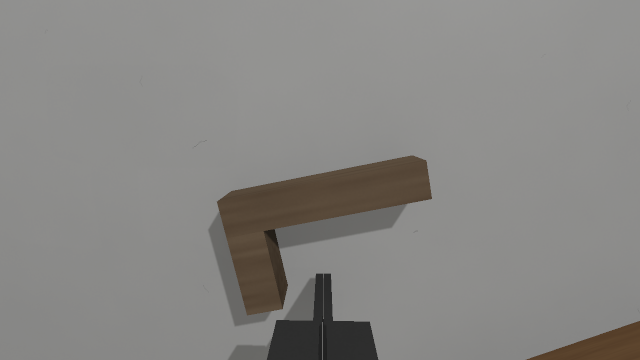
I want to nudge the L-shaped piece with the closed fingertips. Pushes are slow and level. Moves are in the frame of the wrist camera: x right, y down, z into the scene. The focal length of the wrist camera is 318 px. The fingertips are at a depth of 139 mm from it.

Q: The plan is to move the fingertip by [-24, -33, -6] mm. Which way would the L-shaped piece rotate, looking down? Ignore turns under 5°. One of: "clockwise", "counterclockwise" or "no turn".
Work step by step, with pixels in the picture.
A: The push goes from [323, 293] to [266, 220].
In the picture, it goes mostly up.
The center of mass is at [304, 215].
The push's line passes left of the center of mass.
Pushing up, left of the center of mass, turns it clockwise.
Answer: clockwise
